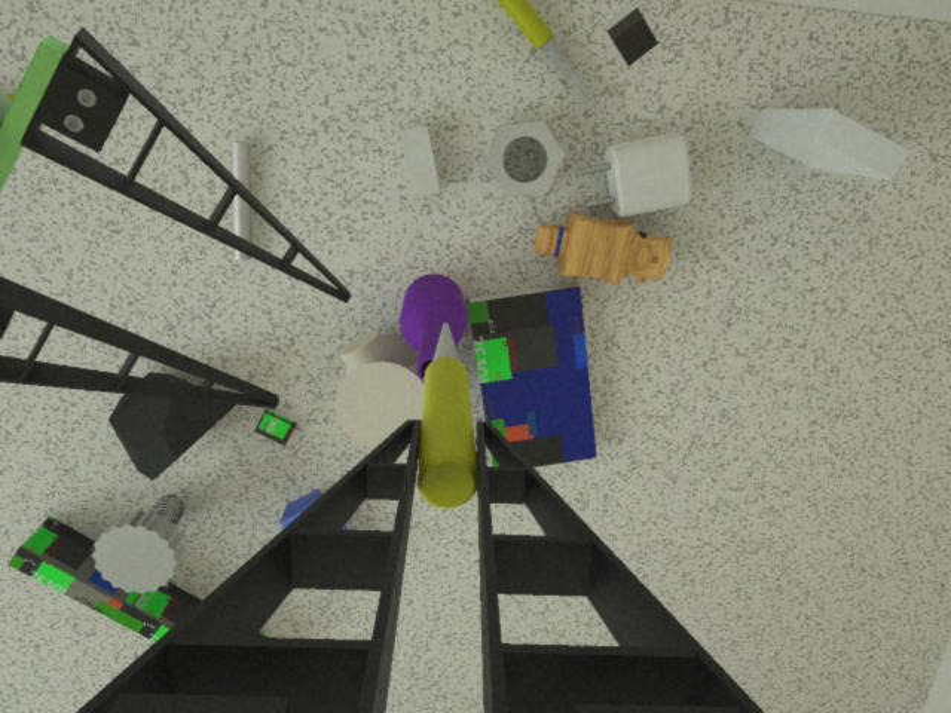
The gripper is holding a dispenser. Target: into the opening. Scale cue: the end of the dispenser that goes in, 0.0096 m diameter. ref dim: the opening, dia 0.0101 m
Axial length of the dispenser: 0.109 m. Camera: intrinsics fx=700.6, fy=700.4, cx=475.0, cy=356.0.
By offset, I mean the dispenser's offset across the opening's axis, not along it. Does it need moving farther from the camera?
Yes.
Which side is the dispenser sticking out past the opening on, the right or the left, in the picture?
right
